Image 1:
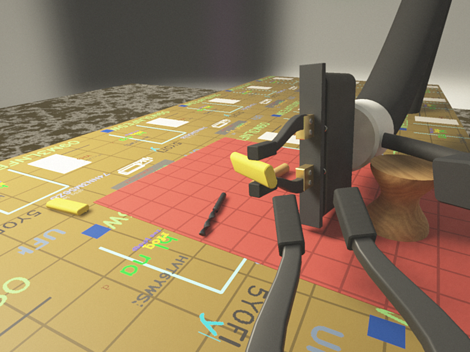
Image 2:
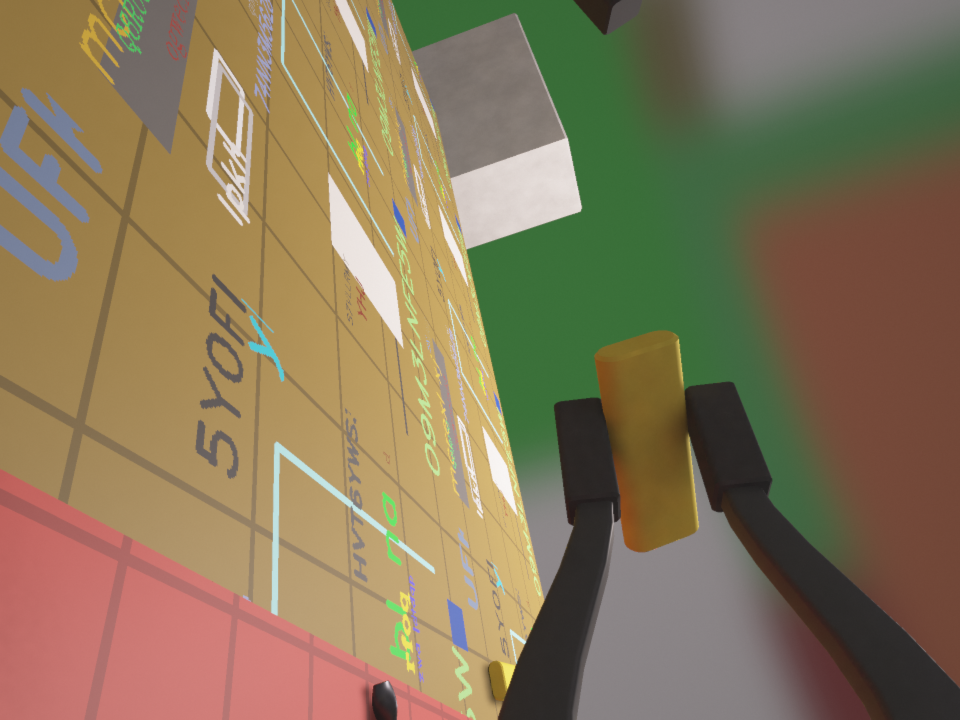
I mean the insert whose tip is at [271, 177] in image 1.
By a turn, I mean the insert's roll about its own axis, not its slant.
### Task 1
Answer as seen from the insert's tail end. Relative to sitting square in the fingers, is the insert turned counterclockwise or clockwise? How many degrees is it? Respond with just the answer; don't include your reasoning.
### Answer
clockwise, 19 deg
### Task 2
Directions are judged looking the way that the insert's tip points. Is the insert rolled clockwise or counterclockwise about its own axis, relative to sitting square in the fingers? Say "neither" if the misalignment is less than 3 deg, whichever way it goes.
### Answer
clockwise
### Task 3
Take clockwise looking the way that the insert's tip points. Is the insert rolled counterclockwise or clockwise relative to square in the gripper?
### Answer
clockwise
